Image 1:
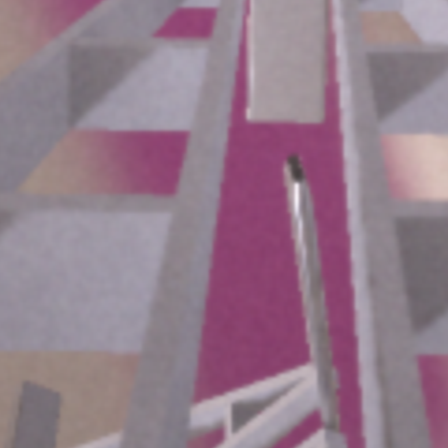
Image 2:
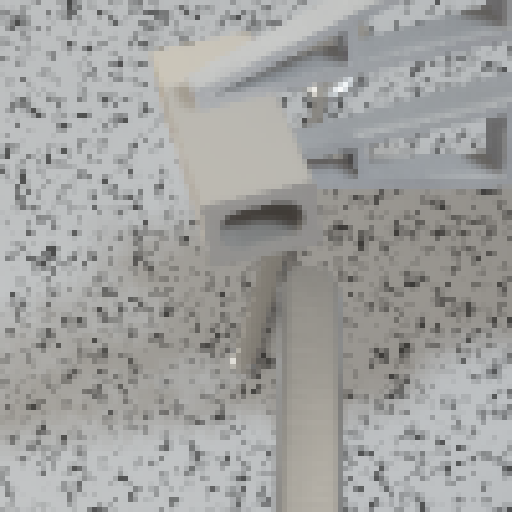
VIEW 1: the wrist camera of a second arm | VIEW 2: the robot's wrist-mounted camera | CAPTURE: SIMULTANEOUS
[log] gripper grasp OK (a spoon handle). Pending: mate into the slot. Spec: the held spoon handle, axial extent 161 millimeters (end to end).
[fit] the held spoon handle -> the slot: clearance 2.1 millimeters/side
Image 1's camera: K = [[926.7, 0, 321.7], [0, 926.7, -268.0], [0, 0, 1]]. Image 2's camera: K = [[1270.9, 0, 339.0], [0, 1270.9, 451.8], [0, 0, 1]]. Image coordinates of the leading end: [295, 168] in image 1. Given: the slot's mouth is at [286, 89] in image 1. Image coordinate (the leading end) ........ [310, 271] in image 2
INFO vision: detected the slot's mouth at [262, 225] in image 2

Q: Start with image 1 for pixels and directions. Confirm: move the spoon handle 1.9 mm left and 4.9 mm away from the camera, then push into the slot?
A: Not yet. Swing the spoon handle's rear end 7° left and 15° toward the camera, pivoting on its leading end. Twist it 13° counterclockwise, as seen from its rear end. Then make that move, and push it straight in.
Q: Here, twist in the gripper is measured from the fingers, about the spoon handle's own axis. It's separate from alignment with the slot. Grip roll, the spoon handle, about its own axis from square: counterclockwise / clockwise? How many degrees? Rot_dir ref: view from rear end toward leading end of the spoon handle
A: 8° clockwise
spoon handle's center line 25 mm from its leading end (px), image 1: [308, 264]
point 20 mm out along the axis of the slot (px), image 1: [283, 192]
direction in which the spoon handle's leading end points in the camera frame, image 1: [-0.08, -0.90, -0.43]
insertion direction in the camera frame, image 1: [0.03, -0.98, -0.18]
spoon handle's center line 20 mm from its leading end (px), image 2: [310, 370]
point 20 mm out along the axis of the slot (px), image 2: [291, 302]
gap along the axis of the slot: 11.6 mm
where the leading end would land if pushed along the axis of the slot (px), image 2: [293, 228]
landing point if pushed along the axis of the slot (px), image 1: [297, 106]
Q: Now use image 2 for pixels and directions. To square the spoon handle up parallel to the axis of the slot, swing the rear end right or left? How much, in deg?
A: 16° right
